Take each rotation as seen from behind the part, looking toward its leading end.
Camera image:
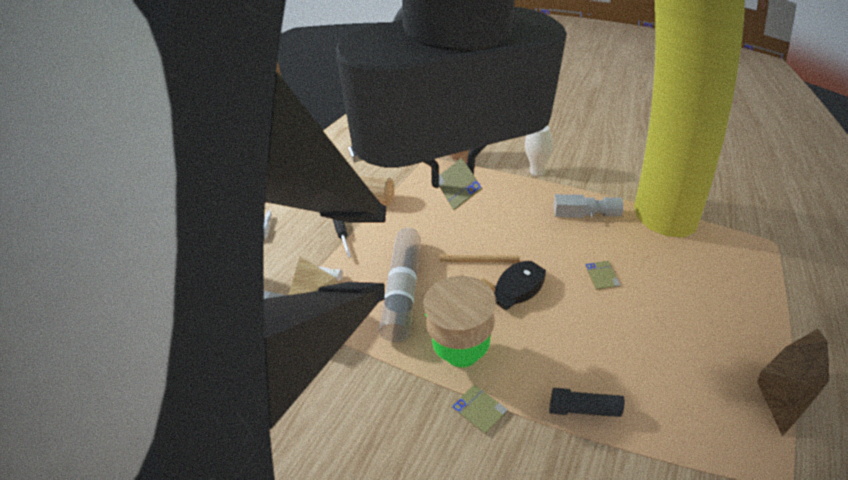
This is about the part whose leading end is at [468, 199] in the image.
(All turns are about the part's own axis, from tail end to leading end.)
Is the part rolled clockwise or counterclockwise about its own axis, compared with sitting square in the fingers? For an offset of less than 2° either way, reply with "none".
clockwise
